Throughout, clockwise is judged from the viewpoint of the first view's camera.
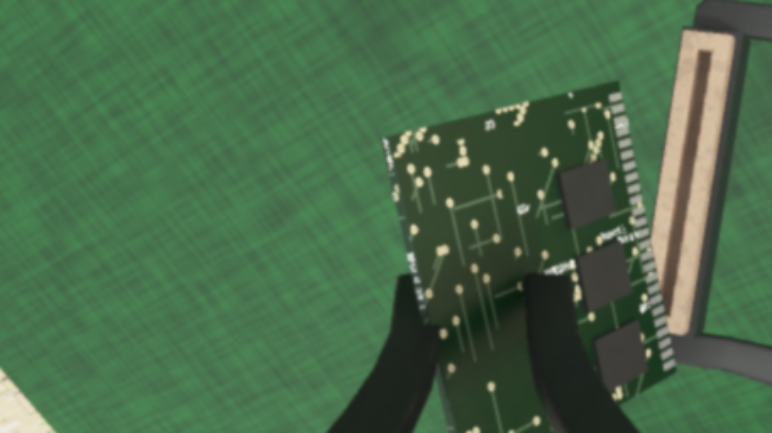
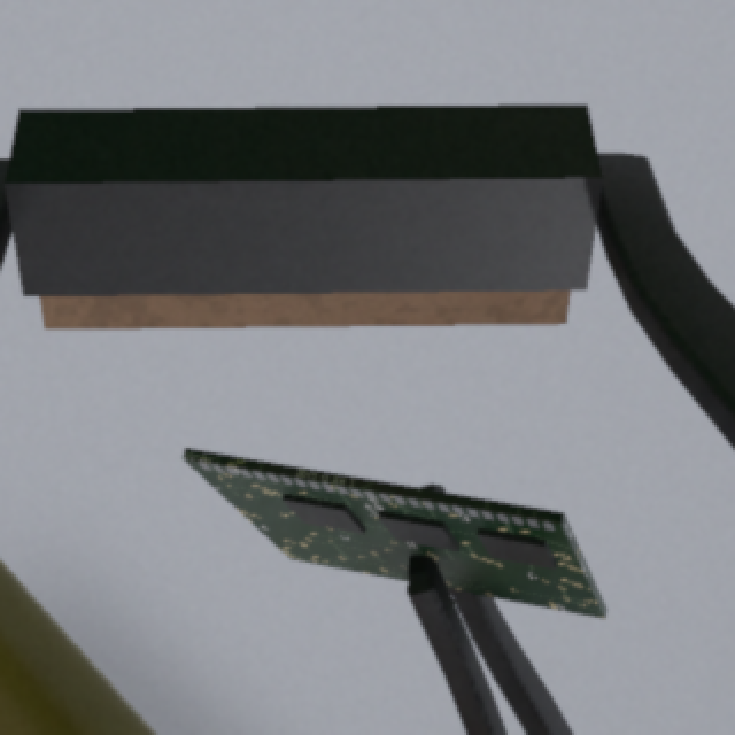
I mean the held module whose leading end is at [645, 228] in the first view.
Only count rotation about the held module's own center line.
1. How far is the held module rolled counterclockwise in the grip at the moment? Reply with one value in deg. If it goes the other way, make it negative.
17

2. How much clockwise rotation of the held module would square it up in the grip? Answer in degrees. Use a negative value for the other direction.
17

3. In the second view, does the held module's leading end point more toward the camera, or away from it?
toward
